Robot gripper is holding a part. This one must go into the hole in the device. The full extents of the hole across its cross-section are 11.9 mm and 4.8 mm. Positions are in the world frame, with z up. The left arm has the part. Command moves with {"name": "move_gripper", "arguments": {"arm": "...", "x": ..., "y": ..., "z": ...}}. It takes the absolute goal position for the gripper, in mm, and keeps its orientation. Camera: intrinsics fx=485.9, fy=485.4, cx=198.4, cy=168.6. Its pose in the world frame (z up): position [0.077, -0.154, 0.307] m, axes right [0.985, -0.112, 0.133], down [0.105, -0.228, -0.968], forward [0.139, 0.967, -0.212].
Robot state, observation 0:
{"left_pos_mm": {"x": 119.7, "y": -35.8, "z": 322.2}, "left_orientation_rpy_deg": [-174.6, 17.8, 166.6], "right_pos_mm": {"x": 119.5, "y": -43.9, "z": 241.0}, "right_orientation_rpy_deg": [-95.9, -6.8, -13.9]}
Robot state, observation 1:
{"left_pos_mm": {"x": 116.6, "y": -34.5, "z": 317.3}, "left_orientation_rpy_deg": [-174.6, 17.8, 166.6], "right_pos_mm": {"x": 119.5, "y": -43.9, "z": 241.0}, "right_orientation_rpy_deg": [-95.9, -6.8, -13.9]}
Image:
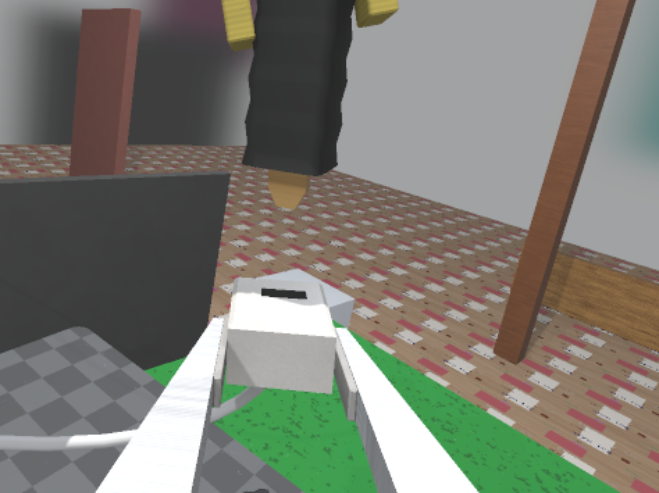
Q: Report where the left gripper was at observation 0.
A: {"x": 119.7, "y": -35.8, "z": 322.2}

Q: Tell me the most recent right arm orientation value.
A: [-95.9, -6.8, -13.9]
